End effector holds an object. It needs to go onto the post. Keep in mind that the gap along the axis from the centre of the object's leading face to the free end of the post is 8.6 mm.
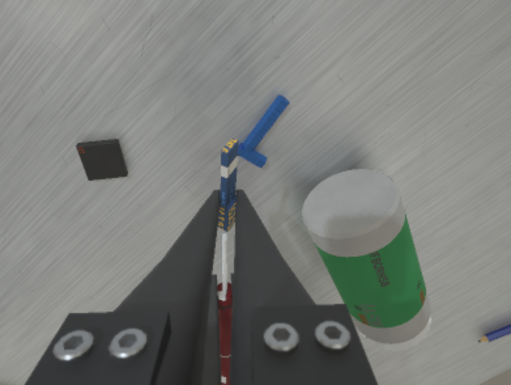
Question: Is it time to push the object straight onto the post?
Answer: Not yet. Swing the object's rear end 12 degrees away from the camera, pivoting on its leading end. Roll it 26 degrees counterclockwise, as seen from its rear end. Shift the object 1.1 mm left. Then slide it straight on.
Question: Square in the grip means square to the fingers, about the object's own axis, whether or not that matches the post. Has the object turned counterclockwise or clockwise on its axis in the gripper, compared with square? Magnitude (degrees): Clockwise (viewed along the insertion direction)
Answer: clockwise, 27 degrees
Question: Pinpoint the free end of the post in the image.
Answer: (224, 236)
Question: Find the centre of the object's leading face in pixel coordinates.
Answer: (226, 222)
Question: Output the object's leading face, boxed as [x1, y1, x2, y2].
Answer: [215, 212, 238, 232]
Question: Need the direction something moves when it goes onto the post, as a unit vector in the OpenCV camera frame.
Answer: [-0.05, 0.85, 0.52]
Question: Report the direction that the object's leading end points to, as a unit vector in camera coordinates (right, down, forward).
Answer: [-0.09, 0.73, 0.68]
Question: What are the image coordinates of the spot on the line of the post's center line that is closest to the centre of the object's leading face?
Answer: (224, 222)
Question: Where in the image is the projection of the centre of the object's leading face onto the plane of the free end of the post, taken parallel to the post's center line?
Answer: (226, 236)
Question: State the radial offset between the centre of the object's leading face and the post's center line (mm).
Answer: 1.1 mm
